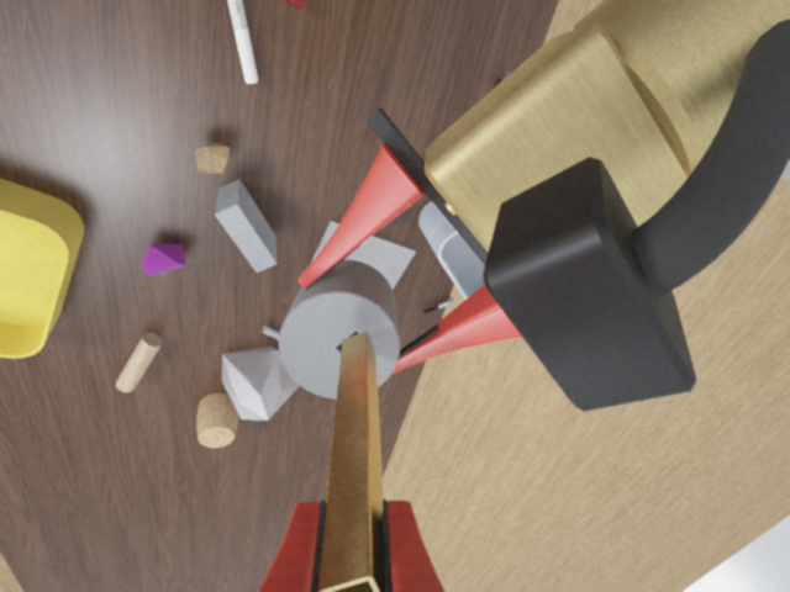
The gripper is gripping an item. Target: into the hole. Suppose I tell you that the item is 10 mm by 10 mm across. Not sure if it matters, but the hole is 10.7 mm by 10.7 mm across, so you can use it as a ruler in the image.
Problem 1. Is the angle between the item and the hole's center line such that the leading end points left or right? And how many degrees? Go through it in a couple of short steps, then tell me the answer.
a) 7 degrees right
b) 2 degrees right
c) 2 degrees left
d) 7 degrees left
Leading end at (359, 346)
50 mm back along its center line: (357, 429)
If it were straight, that would be at (351, 432)
The difference has a component of 5.1 px right
At about 3.73 px/mm, that's 5.1 / 3.73 = 1.4 mm
Its rear end leans asin(1.4 / 50) = 2° that way, so its leading end points left
Answer: c
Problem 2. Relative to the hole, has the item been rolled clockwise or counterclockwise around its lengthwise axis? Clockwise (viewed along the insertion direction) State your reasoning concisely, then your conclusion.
Across its leading end, its midline runs from (346, 350) to (371, 342)
Matched to the hole, that would run from (349, 354) to (369, 338)
So it's rolled about 23° clockwise
Answer: Clockwise
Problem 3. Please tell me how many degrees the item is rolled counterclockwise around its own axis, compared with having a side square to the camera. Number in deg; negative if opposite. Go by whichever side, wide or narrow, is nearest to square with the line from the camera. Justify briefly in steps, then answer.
Across its leading end, its midline runs from (346, 350) to (371, 342)
Square to the camera, that would run from (345, 346) to (372, 346)
So it's rolled about 21° counterclockwise
Answer: 21
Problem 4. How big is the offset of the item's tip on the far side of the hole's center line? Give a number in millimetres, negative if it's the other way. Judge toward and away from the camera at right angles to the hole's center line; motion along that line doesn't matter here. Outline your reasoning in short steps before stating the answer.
Leading end at (359, 346), hole at (355, 348)
Gap along the axis ≈ 9.0 mm
Pushed straight in, it lands at (360, 336)
Its miss has a component of 13.1 px closer to the camera
Scale that way ≈ 2.27 px/mm
Offset = 13.1 / 2.27 = 5.8 mm
Answer: -5.8
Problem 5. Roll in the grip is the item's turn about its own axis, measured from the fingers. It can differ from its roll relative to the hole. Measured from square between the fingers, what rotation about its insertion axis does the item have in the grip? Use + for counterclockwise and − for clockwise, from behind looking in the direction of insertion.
21°
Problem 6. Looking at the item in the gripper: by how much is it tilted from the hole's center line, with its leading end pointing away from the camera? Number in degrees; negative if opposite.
1
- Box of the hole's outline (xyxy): [336, 331, 374, 365]
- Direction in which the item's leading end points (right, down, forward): [-0.07, -0.34, 0.94]
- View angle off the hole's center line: 28 degrees
